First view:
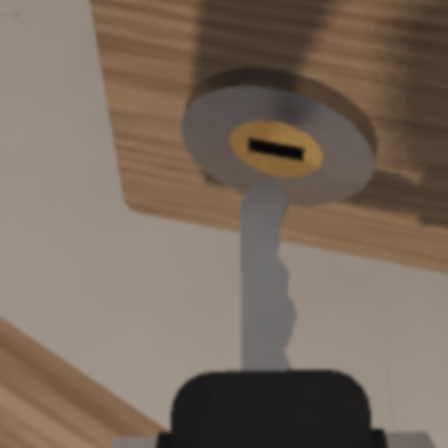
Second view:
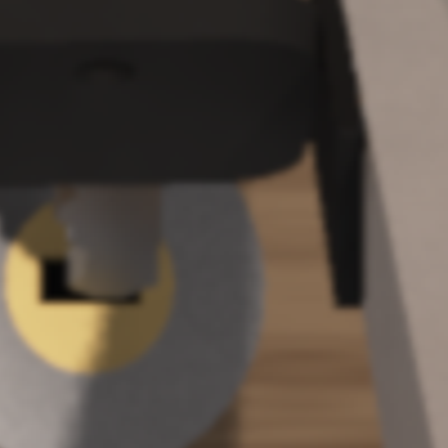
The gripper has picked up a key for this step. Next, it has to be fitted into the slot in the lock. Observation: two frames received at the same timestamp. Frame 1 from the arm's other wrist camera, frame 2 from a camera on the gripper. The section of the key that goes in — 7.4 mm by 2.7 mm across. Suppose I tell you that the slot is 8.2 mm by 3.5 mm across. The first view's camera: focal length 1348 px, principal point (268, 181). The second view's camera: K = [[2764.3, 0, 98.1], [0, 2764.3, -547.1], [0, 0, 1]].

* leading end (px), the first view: (266, 183)
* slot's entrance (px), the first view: (276, 149)
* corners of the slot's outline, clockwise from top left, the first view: (247, 137), (304, 147), (304, 161), (248, 151)
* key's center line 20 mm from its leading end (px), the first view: (269, 322)
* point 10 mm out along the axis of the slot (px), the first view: (260, 207)
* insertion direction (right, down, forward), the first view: [0.22, -0.81, 0.54]
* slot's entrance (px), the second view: (90, 282)
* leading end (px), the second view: (108, 279)
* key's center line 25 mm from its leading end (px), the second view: (106, 168)
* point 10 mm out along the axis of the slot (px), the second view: (121, 271)
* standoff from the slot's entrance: 6.2 mm
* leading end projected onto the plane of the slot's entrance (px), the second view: (90, 286)
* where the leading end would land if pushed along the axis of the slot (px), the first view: (276, 148)
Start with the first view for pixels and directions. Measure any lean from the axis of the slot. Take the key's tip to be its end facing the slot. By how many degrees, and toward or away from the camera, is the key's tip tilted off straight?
11 degrees, toward the camera.
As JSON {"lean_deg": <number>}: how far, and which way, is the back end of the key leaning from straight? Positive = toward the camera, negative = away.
{"lean_deg": -11}
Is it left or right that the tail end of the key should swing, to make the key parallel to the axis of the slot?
left
